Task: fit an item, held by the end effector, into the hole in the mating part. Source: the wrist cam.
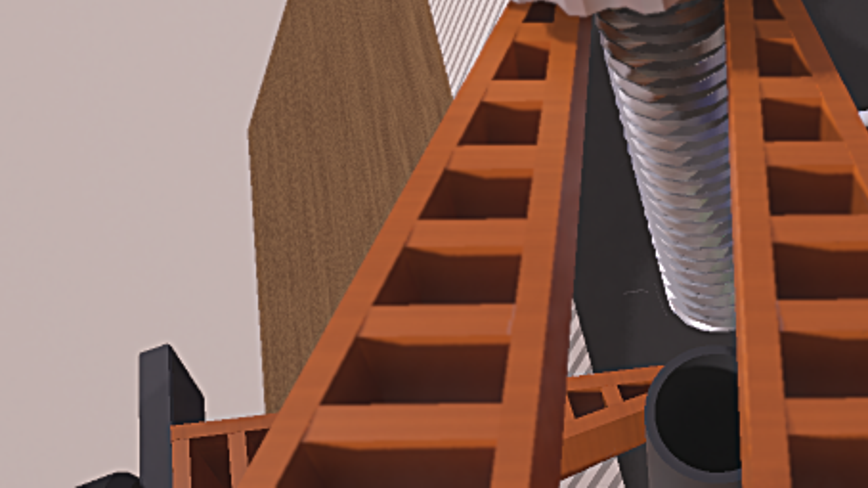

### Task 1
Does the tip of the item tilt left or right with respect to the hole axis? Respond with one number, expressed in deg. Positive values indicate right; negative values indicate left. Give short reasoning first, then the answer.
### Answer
Tip at (722, 283)
50 mm back along its center line: (682, 80)
If it were straight, that would be at (726, 76)
The difference has a component of 43.7 px left
At about 7.02 px/mm, that's 43.7 / 7.02 = 6.2 mm
Its rear end leans asin(6.2 / 50) = 7° that way, so its tip points right
=> 7
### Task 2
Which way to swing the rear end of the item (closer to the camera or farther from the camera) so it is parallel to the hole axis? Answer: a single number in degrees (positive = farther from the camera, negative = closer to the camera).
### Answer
1
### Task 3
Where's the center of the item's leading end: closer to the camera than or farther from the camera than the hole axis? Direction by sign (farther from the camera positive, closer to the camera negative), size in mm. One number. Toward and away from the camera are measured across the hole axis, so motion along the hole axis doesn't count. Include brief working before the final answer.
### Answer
Tip at (722, 283), hole at (716, 410)
Gap along the axis ≈ 14.4 mm
Pushed straight in, it lands at (722, 330)
Its miss has a component of 79.7 px farther from the camera
Scale that way ≈ 5.26 px/mm
Offset = 79.7 / 5.26 = 15.2 mm
=> 15.2
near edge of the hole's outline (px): (715, 472)
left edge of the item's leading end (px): (670, 286)
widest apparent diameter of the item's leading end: 105 px
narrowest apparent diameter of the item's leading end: 90 px
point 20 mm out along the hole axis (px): (717, 345)
